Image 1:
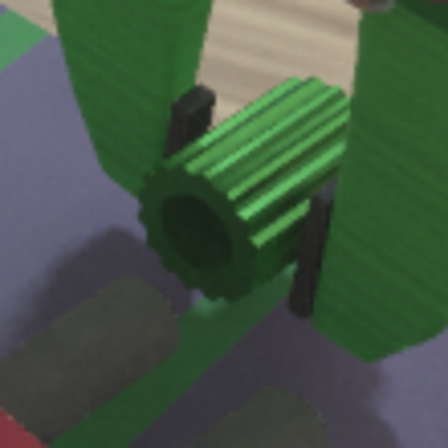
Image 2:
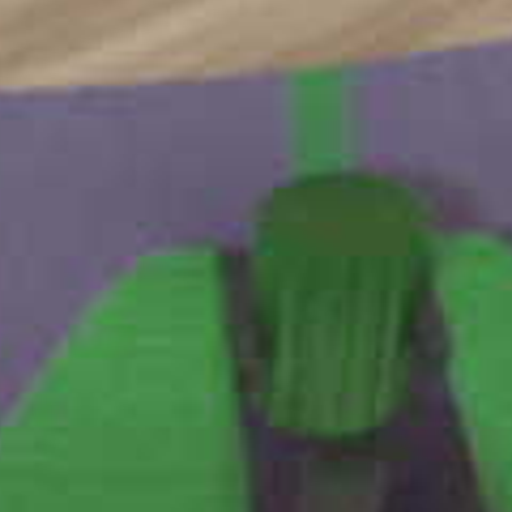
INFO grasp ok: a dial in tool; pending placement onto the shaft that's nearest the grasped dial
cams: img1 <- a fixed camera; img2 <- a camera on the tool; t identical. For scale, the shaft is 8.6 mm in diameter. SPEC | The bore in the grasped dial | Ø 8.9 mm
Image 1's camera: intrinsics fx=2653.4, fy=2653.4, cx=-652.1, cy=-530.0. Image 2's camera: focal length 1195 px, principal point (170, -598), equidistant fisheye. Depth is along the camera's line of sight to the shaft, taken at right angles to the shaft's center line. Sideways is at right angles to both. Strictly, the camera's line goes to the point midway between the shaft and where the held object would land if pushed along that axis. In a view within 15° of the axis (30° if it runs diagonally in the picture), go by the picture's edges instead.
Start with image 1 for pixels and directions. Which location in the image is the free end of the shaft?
(152, 310)

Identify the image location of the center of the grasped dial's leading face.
(196, 233)

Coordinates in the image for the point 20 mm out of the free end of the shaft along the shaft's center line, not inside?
(274, 223)

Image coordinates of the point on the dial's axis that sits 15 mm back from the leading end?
(285, 171)

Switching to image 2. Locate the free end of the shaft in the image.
(346, 445)

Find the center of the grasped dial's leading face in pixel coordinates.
(324, 387)

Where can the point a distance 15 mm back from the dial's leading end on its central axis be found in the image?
(334, 275)

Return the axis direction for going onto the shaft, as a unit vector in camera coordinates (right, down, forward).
[-0.01, 1.00, -0.07]

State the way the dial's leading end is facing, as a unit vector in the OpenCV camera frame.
[-0.01, 1.00, -0.07]

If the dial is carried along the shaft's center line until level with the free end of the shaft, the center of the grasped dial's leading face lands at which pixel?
(316, 457)

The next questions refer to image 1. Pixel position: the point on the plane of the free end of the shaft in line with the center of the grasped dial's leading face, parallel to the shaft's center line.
(128, 280)

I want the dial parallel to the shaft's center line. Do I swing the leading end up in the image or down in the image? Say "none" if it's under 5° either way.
none

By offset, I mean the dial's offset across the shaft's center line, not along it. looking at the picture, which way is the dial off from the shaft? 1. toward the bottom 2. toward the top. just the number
2

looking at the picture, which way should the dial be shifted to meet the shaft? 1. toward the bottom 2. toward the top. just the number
1
